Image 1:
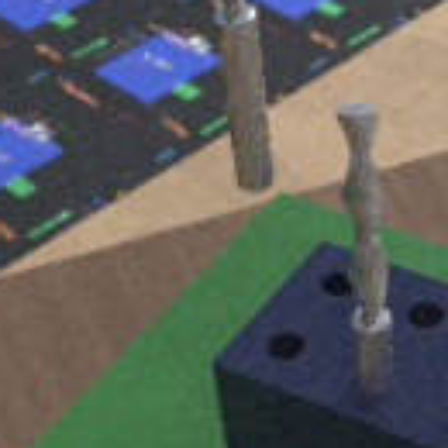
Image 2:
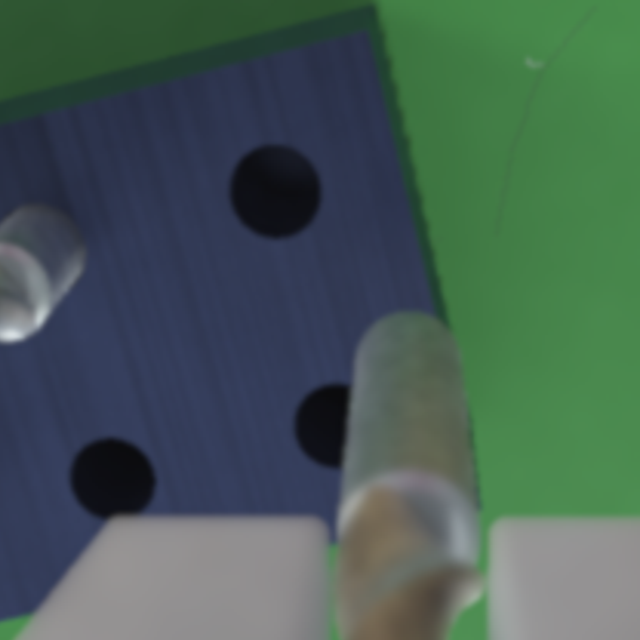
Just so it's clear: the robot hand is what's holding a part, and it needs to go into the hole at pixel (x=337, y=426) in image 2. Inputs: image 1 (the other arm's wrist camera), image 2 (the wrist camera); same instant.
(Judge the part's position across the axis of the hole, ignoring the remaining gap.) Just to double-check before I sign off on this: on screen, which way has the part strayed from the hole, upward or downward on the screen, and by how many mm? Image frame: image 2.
Upward, 12.5 mm

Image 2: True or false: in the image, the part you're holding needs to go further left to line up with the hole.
True
